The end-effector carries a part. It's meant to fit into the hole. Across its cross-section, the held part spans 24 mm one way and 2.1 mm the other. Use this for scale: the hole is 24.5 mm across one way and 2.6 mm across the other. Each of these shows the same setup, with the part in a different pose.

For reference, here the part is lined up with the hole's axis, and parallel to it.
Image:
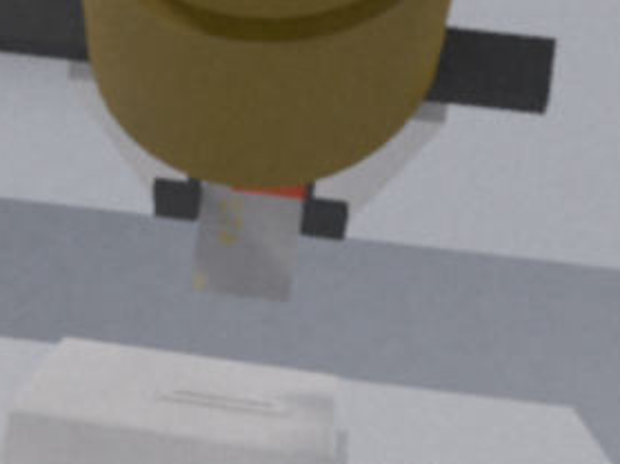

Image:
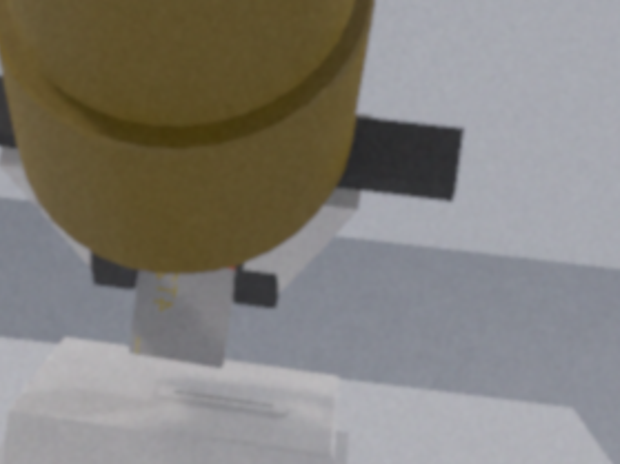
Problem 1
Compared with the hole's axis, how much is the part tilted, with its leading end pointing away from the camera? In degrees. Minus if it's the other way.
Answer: 0

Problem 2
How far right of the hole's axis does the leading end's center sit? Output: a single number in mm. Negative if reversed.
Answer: -13.0

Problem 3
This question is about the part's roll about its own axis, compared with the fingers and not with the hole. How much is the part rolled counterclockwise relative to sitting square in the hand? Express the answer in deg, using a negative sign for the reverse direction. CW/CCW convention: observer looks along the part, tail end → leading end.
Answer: -6
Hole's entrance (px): [223, 398]
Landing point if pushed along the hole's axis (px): [172, 385]

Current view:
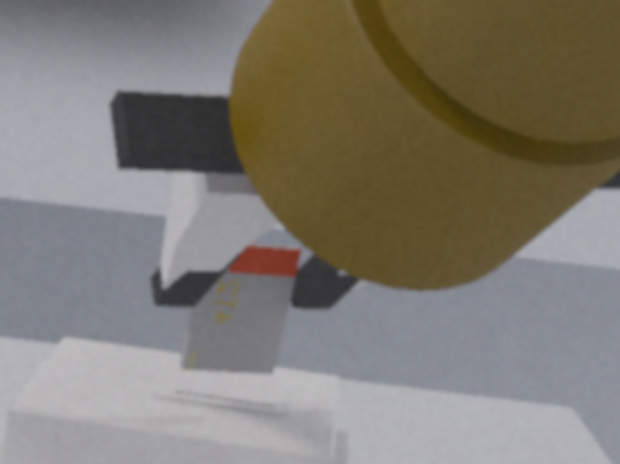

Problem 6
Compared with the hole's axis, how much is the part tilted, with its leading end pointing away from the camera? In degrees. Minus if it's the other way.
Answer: +4

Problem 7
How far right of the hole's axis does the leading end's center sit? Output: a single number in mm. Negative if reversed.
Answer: -0.3

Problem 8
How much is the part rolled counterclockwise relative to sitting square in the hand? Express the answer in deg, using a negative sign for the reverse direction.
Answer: 0
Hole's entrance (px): [223, 398]
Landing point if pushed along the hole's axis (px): [221, 404]
